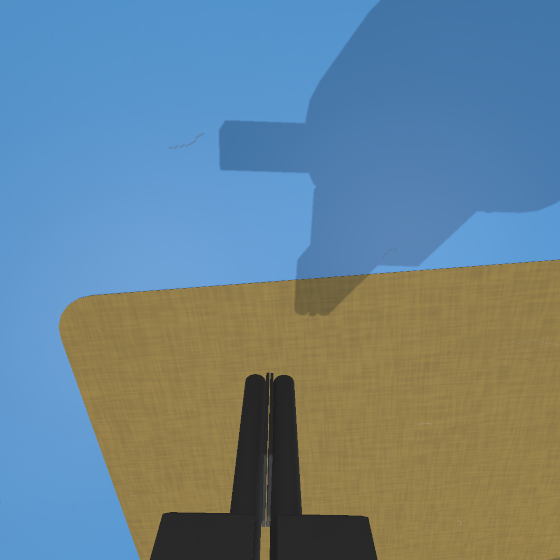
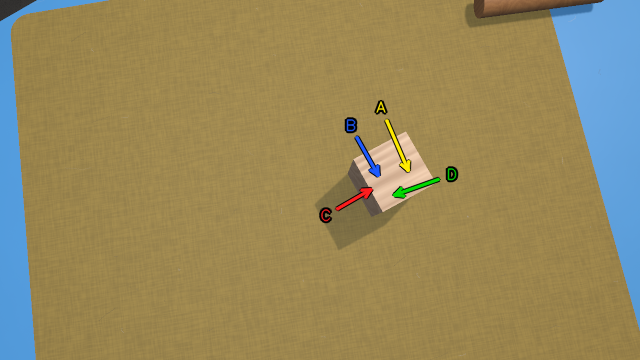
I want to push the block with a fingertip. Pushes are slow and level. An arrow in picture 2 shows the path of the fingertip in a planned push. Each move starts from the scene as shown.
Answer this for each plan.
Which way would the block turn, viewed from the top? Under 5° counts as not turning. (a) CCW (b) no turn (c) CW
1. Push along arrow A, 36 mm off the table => c
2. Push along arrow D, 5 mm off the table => c
